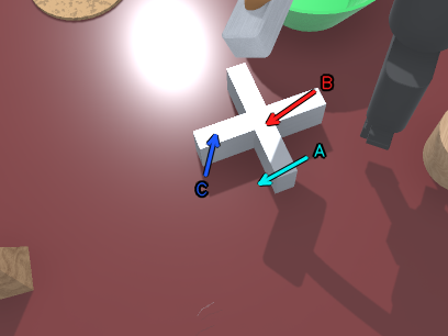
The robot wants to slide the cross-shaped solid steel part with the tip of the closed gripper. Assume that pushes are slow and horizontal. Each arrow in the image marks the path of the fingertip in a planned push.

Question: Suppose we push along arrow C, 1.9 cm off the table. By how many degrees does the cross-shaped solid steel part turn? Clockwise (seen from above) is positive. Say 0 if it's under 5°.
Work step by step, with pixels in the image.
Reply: The push goes from [205, 174] to [215, 136].
In the image, it goes mostly up.
The center of mass is at [259, 127].
The push's line passes left of the center of mass.
Pushing up, left of the center of mass, turns it clockwise.
Answer: 20
